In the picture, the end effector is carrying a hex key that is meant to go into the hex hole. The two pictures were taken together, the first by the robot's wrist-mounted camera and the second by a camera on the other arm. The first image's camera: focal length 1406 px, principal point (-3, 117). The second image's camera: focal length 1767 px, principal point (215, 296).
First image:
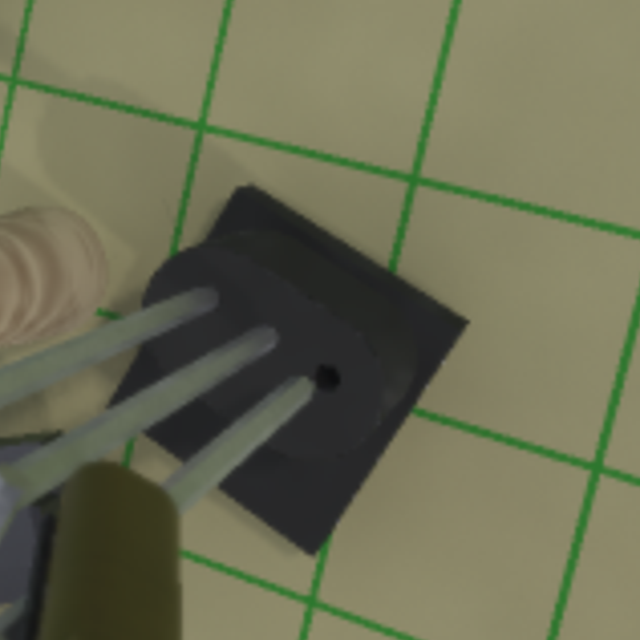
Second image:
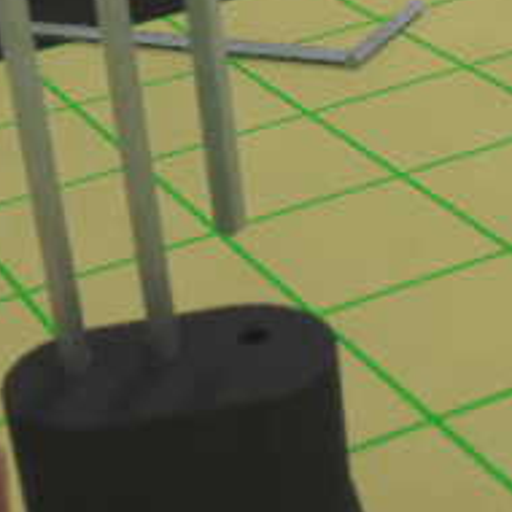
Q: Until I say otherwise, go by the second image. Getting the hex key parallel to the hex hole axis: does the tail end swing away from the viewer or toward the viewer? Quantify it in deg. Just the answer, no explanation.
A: Away, 2°

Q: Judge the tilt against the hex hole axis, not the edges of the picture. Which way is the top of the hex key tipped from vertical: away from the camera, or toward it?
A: toward

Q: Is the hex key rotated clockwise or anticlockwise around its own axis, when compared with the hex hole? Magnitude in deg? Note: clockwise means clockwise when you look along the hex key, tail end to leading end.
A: Can't tell exactly from this view: somewhere between 6° clockwise and 31° anticlockwise. A closer look or another angle would help.

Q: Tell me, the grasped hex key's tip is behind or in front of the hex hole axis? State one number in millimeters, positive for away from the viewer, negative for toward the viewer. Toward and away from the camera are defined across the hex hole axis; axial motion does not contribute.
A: +0.6

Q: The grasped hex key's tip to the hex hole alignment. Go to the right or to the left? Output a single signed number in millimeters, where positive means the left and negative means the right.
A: -0.9

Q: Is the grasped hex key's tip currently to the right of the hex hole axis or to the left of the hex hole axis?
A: Left

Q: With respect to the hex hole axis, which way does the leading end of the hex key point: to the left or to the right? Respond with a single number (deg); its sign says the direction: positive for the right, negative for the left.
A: 0
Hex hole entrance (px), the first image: (326, 378)
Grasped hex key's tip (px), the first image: (300, 387)
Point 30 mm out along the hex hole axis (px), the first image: (265, 428)
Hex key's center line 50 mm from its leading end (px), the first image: (156, 512)
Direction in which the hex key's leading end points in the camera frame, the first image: [0.44, -0.04, 0.89]
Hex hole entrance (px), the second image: (253, 336)
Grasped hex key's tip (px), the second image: (230, 229)
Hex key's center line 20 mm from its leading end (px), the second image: (207, 41)
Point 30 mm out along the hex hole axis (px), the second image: (218, 60)
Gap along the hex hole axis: 12.1 mm
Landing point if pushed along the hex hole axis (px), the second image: (244, 334)
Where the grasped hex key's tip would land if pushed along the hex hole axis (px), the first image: (322, 370)

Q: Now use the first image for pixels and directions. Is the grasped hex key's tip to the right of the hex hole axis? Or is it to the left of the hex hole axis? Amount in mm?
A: Left, 0.4 mm

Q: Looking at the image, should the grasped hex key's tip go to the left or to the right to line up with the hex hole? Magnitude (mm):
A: Right, 0.4 mm

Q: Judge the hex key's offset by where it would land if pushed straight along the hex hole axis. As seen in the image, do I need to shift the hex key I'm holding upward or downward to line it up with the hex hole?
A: downward

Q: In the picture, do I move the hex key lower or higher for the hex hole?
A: Move it lower in the picture.
